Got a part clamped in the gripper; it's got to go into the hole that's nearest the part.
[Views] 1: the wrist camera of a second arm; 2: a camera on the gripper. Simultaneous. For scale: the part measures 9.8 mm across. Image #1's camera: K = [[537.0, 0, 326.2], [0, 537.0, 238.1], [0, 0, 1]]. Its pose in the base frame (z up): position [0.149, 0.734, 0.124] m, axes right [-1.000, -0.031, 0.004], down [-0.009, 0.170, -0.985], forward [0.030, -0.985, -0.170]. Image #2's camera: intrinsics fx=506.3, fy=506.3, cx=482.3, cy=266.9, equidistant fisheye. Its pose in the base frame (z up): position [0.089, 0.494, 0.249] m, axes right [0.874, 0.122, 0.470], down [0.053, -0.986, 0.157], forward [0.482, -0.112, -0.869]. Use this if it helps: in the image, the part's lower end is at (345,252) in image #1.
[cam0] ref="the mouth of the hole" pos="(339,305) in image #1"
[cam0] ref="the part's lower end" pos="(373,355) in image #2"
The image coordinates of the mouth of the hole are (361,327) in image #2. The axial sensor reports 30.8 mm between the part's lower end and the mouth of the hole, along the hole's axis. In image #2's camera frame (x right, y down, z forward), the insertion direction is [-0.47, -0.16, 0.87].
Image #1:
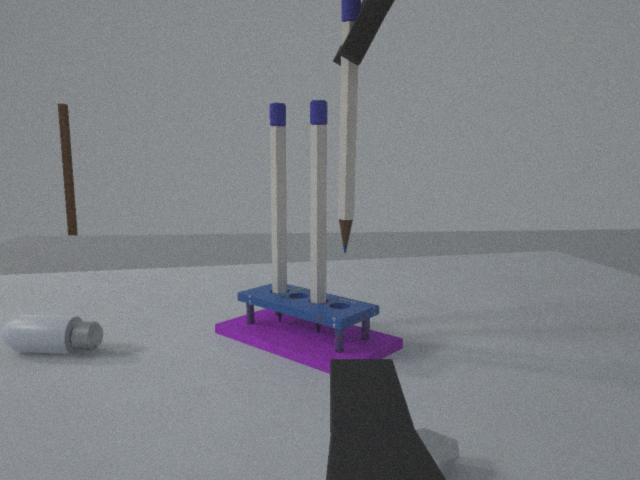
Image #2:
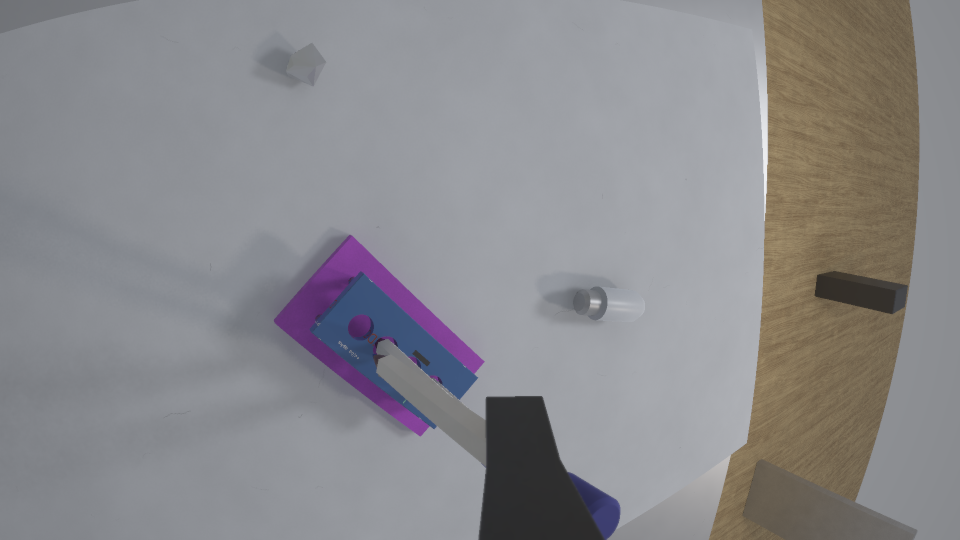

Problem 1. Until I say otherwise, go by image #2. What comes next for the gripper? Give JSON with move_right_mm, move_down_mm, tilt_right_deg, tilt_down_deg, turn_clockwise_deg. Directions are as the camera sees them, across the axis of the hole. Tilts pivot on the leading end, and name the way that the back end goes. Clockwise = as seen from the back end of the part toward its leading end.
{"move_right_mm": 3.2, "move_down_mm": -2.5, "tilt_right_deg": 0, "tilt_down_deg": 6, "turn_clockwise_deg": 0}
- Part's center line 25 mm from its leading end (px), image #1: (346,209)
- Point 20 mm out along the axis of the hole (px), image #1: (340,272)
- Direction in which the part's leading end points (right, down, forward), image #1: [-0.01, 0.96, 0.26]
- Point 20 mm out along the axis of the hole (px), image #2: (373,340)
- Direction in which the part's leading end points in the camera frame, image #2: [-0.47, -0.06, 0.88]
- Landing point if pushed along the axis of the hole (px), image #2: (354,333)
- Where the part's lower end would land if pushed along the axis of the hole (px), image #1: (344,304)
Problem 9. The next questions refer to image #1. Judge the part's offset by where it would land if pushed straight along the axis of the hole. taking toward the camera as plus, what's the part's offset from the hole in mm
-2.9 mm
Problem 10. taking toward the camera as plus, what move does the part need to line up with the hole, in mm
+2.9 mm
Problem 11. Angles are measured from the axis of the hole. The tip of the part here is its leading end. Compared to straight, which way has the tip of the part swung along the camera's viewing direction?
Away from the camera
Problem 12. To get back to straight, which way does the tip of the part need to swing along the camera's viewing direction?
Toward the camera
